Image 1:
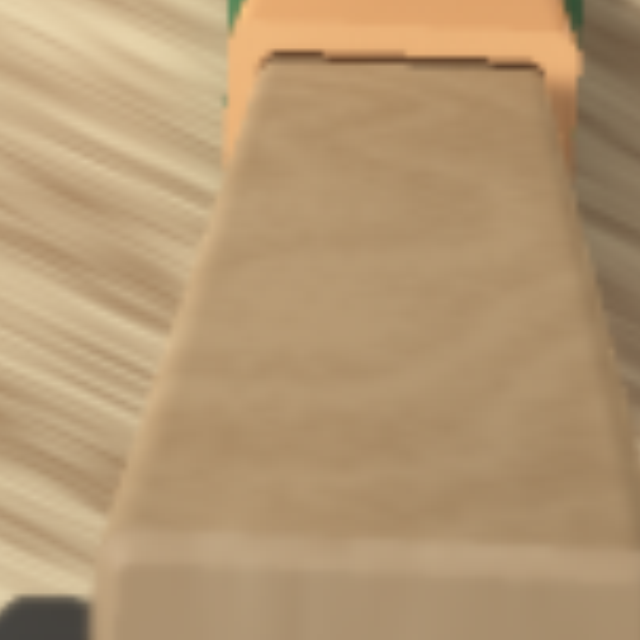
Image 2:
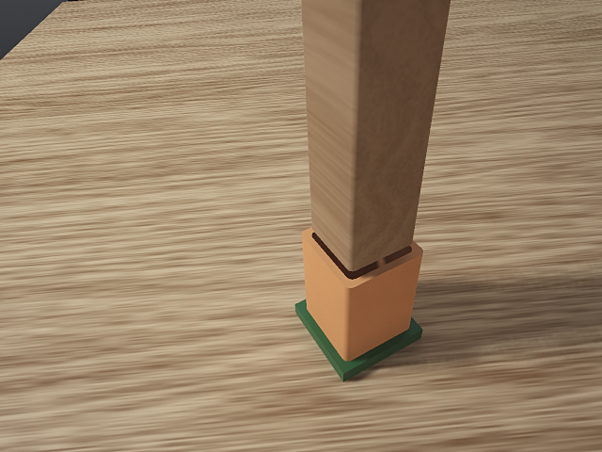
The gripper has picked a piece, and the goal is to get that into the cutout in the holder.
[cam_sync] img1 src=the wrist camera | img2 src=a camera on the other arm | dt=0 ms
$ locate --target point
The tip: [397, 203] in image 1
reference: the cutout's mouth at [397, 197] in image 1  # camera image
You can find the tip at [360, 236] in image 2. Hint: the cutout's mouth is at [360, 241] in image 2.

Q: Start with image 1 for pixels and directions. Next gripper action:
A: It's lined up and straight, so slide it straight in.
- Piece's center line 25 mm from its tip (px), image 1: [394, 272]
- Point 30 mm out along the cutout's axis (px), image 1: [394, 280]
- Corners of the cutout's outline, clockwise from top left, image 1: [257, 49], [549, 60], [534, 340], [250, 329]
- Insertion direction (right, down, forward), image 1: [0.03, -0.25, 0.97]
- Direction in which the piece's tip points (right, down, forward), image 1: [0.03, -0.25, 0.97]
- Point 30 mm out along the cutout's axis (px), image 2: [364, 175]
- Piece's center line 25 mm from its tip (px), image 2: [363, 181]
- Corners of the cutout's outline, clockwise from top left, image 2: [309, 233], [369, 208], [414, 250], [350, 281]
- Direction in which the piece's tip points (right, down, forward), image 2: [0.05, 0.74, 0.67]
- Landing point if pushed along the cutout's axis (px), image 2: [360, 241]
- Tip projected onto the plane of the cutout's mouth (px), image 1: [397, 196]
